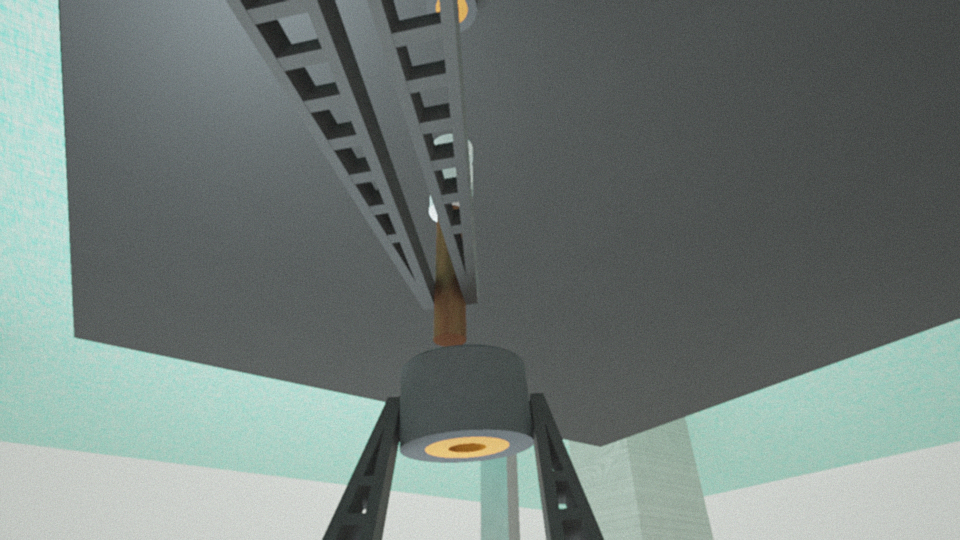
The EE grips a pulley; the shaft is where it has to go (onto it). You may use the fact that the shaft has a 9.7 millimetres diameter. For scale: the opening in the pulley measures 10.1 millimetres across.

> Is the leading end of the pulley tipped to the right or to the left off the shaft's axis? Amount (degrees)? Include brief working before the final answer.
Leading end at (463, 368)
20 mm back along its center line: (466, 440)
If it were straight, that would be at (463, 440)
The difference has a component of 3.6 px to the right
At about 3.78 px/mm, that's 3.6 / 3.78 = 1.0 mm
Its rear end leans asin(1.0 / 20) = 3° that way, so its leading end points to the left
Final answer: left, 3 deg
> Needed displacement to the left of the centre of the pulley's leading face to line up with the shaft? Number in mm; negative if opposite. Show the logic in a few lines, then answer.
Leading end at (463, 368), shaft at (449, 340)
Gap along the axis ≈ 8.4 mm
Pushed straight on, it lands at (463, 341)
Its miss has a component of 13.3 px to the right
Scale that way ≈ 3.42 px/mm
Offset = 13.3 / 3.42 = 3.9 mm
Final answer: 3.9
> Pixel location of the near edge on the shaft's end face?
(449, 333)
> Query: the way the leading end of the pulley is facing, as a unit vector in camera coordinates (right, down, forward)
[-0.07, -0.85, 0.53]
